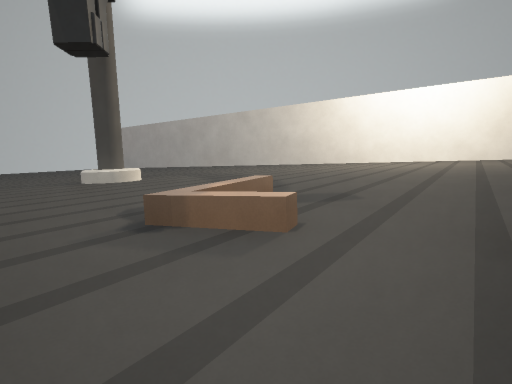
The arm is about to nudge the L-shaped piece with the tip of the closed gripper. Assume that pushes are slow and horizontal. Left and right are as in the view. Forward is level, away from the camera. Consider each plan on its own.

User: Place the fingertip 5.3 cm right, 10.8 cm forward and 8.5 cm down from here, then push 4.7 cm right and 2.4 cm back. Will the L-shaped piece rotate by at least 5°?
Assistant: Yes.

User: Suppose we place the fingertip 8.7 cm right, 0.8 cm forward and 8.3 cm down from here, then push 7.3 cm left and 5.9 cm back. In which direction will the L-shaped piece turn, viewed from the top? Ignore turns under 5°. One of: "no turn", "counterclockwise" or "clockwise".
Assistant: clockwise

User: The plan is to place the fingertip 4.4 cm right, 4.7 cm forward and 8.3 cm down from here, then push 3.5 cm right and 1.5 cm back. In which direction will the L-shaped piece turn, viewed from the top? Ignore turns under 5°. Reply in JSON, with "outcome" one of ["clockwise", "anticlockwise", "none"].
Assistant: {"outcome": "clockwise"}

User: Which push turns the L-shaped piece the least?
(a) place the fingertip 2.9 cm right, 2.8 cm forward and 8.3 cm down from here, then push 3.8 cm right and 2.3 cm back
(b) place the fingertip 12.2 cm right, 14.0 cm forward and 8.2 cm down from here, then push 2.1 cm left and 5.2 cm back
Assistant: (b)

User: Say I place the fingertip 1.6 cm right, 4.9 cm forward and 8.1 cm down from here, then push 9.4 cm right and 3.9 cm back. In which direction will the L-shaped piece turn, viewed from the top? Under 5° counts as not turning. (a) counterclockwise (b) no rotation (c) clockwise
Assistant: c
